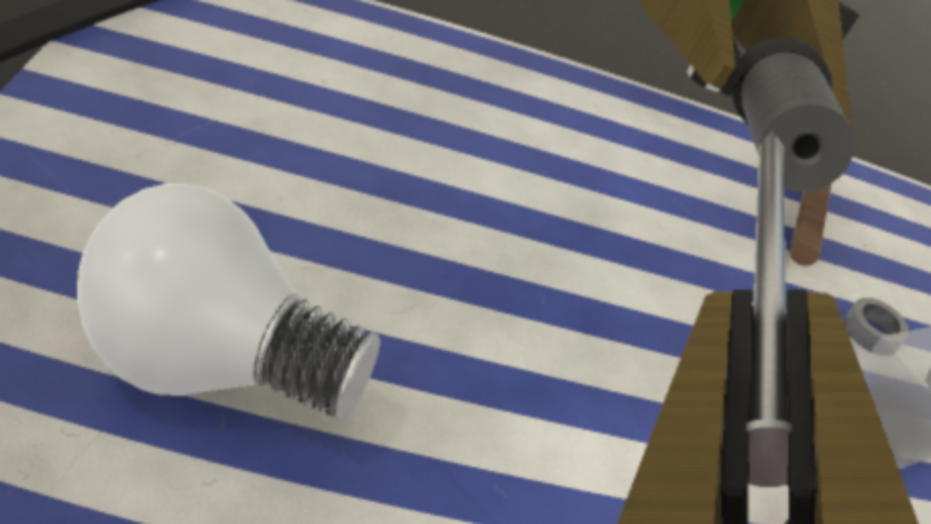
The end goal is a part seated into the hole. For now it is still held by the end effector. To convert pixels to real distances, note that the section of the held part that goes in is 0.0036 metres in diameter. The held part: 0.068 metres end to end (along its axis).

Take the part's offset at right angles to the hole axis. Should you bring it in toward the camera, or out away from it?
Out away from it
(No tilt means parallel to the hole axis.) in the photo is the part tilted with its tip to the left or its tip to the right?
right
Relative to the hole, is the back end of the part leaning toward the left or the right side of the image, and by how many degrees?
Toward the left side, 8 degrees
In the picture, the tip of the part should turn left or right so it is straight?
left
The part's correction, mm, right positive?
4 mm
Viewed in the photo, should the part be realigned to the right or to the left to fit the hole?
Right
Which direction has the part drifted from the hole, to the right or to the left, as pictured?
It has drifted to the left.
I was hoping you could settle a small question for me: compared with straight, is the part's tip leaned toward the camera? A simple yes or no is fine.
No
